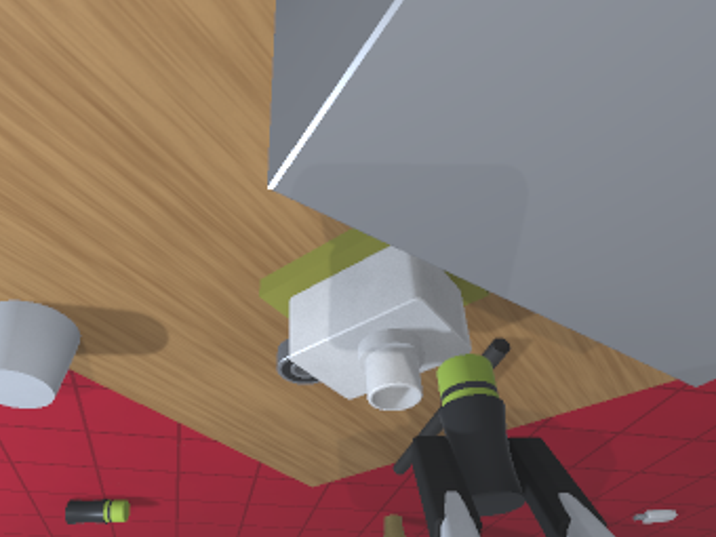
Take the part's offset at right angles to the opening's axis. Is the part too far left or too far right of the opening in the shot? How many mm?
Right, 19.6 mm
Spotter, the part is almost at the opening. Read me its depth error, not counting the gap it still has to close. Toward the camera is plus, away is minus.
+23.5 mm
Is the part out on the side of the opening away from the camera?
No
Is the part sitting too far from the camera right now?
No
